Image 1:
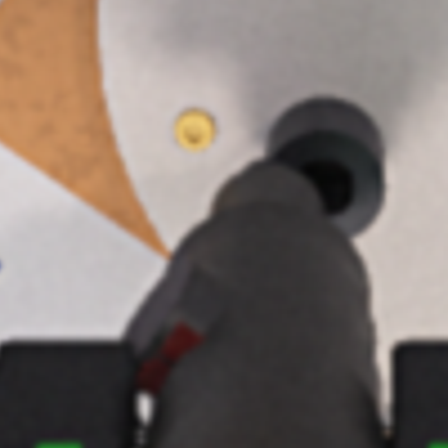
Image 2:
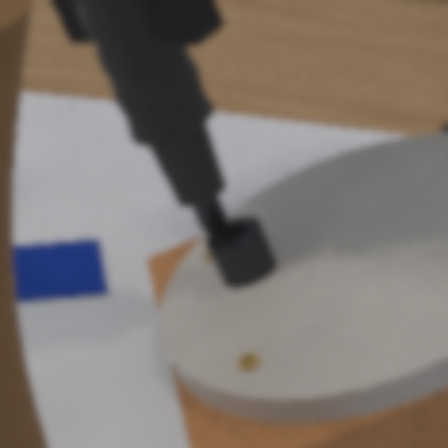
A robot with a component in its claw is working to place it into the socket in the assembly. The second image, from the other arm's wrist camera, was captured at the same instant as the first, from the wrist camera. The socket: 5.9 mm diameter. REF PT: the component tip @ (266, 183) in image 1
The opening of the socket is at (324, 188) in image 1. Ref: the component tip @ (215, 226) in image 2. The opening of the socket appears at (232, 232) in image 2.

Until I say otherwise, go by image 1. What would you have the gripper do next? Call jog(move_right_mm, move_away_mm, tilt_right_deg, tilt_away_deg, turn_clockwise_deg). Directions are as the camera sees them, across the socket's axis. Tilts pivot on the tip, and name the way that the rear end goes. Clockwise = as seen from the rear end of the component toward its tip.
jog(5.2, 0.2, -2, 0, 0)
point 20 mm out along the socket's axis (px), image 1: (321, 280)
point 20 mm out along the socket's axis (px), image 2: (194, 146)
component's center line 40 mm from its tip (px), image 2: (143, 50)
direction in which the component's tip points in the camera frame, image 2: [0.31, 0.78, 0.55]
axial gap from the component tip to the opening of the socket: 0.2 mm
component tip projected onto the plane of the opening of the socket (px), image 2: (216, 227)
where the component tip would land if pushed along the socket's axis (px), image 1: (266, 182)
